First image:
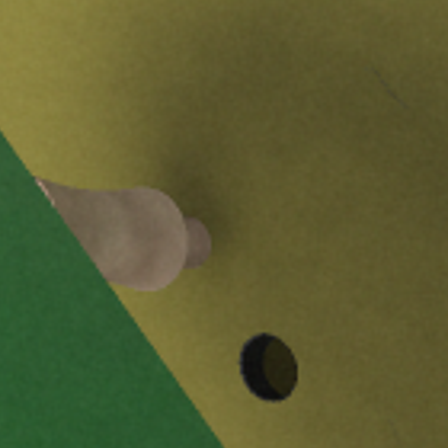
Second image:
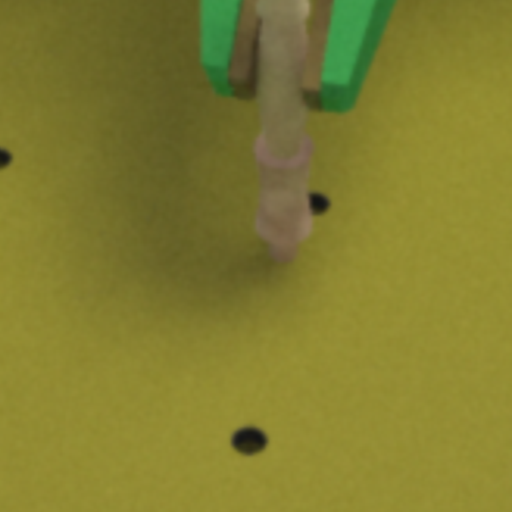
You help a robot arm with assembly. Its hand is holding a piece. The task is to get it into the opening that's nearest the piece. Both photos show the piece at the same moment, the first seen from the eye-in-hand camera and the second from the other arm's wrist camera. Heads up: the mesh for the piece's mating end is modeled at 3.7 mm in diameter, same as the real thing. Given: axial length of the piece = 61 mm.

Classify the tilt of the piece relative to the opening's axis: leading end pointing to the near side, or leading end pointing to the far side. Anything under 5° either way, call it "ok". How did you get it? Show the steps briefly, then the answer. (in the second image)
If it were straight, the piece would be seen about 44° from end-on
It's seen about 42° from end-on
Its rear end leans 44 - 42 = 2° to the near side, so its leading end points to the far side
=> ok
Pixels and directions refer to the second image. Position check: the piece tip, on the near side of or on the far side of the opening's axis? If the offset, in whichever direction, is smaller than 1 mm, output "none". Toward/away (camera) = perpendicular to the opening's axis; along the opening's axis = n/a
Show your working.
The second image: leading end at (284, 252), opening at (313, 203)
The first image: leading end at (190, 242), opening at (267, 367)
Let g be the gap along the axis, d the offset away from the second image's camera, and s the offset to the right in the second image
s ≈ -3.7 mm
In the second image it looks -6.2 mm out along the axis: 0.71 g + 0.7 d + 0.01 s = -6.2
In the first image it looks 4.0 mm out along the axis: 0.52 g - 0.66 d + 0.54 s = 4.0
Solving: g = 0.2 mm, d = -9.0 mm
=> near side
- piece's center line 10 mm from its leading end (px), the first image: (101, 235)
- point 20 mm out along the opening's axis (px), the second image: (314, 86)
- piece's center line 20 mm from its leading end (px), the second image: (283, 139)
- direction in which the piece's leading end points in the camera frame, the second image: [-0.02, 0.62, 0.78]
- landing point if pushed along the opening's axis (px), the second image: (284, 253)
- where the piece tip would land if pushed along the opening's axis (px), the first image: (192, 242)
